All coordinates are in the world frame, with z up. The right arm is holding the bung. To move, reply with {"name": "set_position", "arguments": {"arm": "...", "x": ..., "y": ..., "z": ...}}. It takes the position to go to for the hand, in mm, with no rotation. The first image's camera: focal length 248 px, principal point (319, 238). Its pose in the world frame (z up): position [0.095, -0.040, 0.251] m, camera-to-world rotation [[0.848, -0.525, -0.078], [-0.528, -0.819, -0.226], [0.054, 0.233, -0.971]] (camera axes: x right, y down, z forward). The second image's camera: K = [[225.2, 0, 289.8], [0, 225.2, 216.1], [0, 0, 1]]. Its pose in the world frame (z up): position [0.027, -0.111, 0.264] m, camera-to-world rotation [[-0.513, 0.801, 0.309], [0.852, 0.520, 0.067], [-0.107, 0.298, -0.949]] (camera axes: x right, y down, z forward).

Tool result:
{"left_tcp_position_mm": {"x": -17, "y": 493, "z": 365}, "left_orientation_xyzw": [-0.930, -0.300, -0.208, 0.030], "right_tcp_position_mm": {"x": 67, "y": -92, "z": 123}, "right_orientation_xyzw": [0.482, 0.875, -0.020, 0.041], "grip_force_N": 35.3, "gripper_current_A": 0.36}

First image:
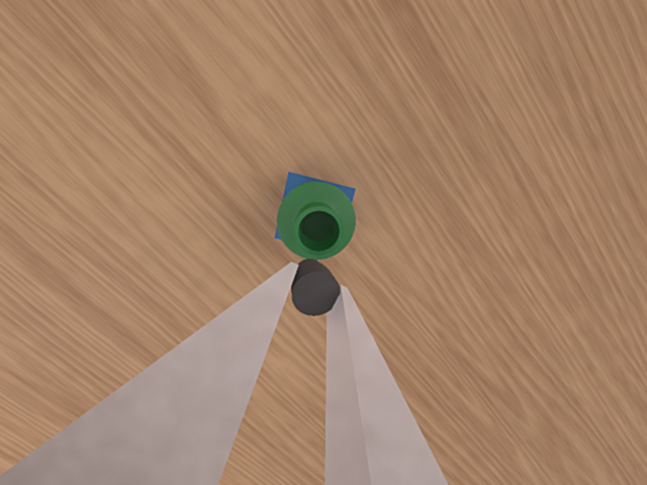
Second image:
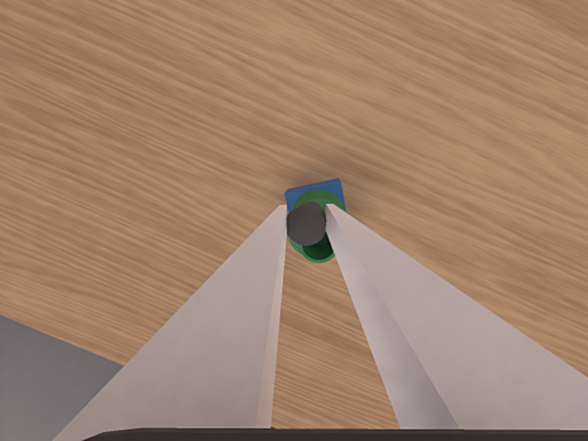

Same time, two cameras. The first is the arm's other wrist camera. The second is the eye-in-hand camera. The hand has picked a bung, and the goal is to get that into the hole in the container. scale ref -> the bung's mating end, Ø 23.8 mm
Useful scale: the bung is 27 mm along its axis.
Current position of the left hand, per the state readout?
{"x": -17, "y": 493, "z": 365}

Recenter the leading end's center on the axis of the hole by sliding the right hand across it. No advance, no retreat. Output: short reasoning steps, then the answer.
Now at {"x": 67, "y": -92, "z": 123}
Move by {"x": 19, "y": 18, "z": 0}
x: 67 + 19 = 86
y: -92 + 18 = -74
z: 123 + 0 = 123
So: {"name": "set_position", "arguments": {"arm": "right", "x": 86, "y": -74, "z": 123}}
